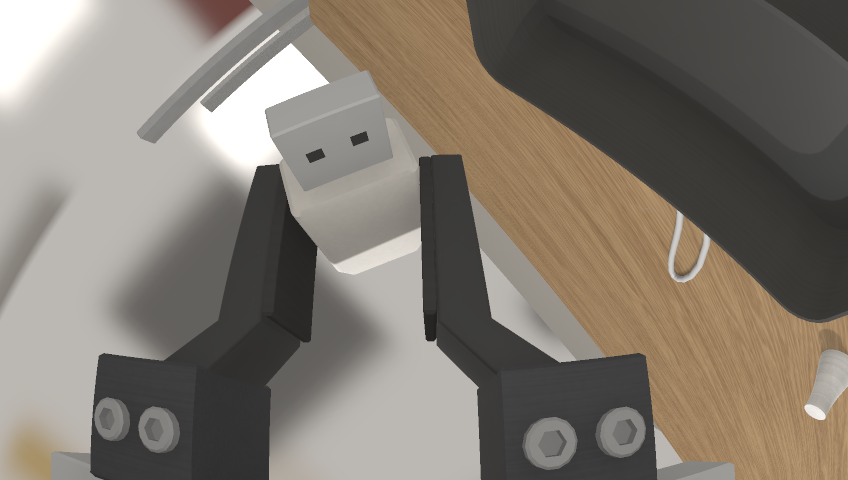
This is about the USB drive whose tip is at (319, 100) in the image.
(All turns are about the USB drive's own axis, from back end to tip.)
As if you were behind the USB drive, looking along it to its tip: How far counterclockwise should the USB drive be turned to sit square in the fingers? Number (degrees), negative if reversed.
20
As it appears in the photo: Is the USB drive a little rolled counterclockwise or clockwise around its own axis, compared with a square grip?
Counterclockwise
